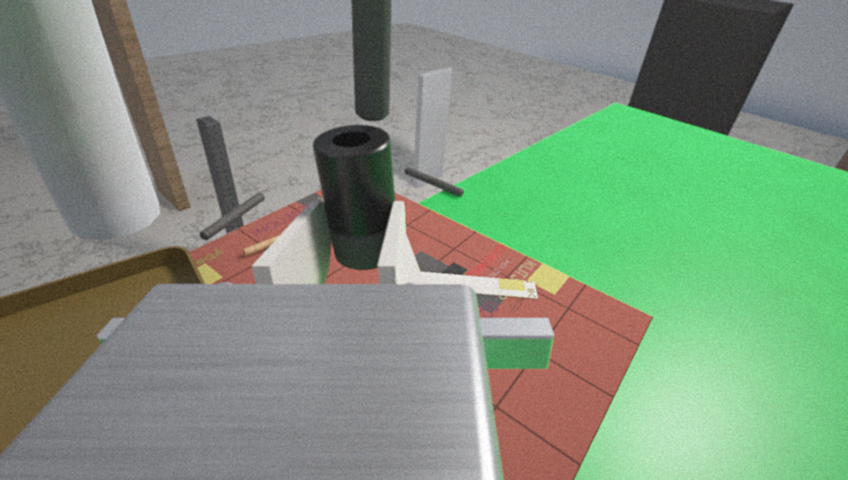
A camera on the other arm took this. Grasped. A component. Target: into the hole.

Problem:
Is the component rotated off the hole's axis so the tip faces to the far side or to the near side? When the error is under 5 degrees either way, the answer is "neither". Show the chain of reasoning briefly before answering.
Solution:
If it were straight, the component would be seen about 69° from end-on
It's seen about 66° from end-on
Its tail end leans 69 - 66 = 3° to the near side, so its tip points to the far side
=> neither
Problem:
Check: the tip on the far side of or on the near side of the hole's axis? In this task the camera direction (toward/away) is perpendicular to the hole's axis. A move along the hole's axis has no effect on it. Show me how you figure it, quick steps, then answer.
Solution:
Tip at (372, 116), hole at (351, 139)
Gap along the axis ≈ 2.3 mm
Pushed straight in, it lands at (373, 123)
Its miss has a component of 13.3 px to the far side
Scale that way ≈ 1.42 px/mm
Offset = 13.3 / 1.42 = 9.4 mm
=> far side
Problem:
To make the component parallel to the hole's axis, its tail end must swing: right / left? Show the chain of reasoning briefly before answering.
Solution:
Tip at (372, 116)
20 mm back along its center line: (371, 42)
If it were straight, that would be at (364, 41)
The difference has a component of 7.3 px right
At about 3.92 px/mm, that's 7.3 / 3.92 = 1.9 mm
Its tail end leans asin(1.9 / 20) = 5° that way, so its tip points left
=> left
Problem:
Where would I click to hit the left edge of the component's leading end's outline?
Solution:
(359, 116)
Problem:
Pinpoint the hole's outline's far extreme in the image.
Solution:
(350, 131)
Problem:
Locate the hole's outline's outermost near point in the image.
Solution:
(352, 147)
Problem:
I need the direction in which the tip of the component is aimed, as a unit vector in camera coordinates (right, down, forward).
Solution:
[-0.08, 0.78, 0.62]
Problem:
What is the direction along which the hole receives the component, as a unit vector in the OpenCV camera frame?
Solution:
[0.03, 0.81, 0.59]
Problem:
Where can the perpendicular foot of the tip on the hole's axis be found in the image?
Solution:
(350, 131)
